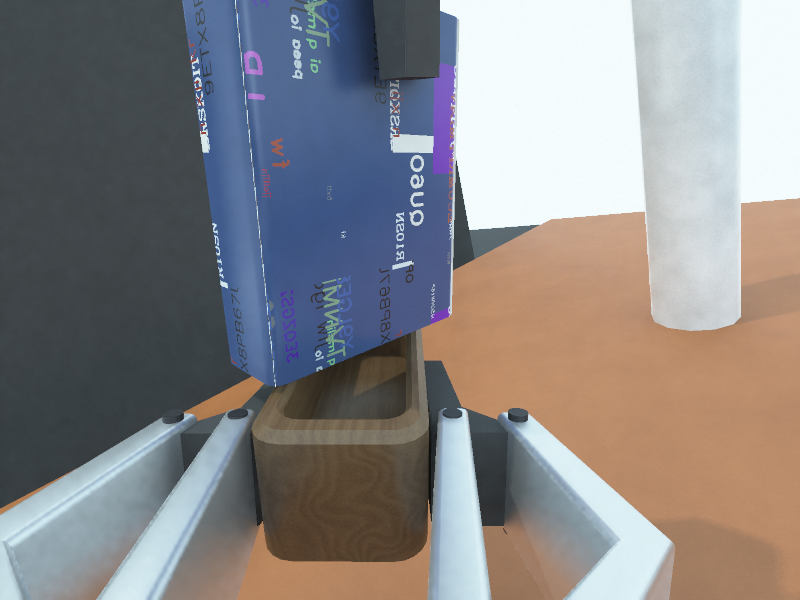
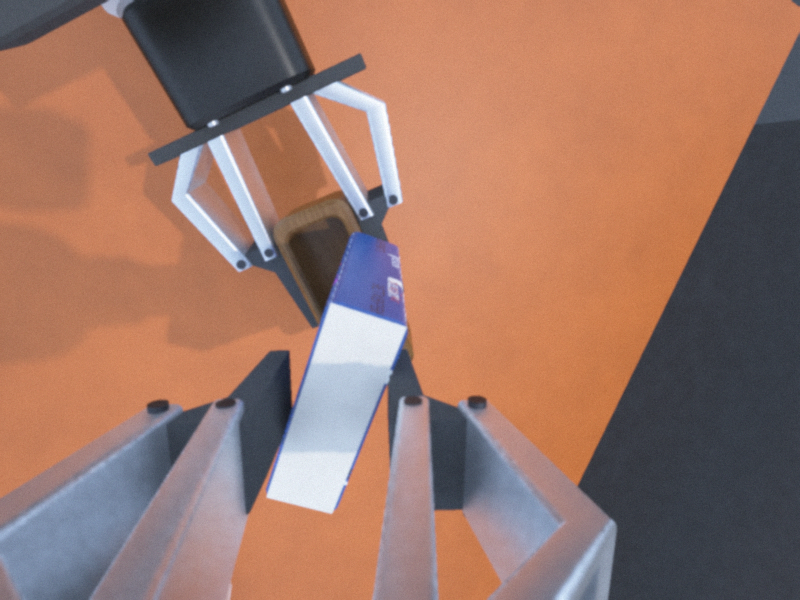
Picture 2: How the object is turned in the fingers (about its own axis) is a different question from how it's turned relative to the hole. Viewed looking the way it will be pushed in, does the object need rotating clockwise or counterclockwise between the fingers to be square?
counterclockwise
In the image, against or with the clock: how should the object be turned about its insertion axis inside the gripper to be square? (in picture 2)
against the clock
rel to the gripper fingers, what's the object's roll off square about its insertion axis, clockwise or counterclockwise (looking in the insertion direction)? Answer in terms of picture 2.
clockwise
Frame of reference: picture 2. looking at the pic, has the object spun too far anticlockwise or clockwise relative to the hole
clockwise
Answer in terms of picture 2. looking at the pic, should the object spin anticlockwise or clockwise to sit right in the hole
anticlockwise
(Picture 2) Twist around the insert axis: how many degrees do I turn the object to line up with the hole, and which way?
42°, counterclockwise
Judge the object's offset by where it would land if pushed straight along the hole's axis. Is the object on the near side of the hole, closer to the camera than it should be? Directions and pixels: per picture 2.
No
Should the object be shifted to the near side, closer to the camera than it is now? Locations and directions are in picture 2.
Yes
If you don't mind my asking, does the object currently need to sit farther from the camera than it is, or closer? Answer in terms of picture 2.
closer
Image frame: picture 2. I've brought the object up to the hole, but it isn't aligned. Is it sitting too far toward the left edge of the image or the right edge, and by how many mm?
The right edge, 5 mm
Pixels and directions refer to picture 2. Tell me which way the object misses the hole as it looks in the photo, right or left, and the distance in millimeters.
Right, 5 millimeters
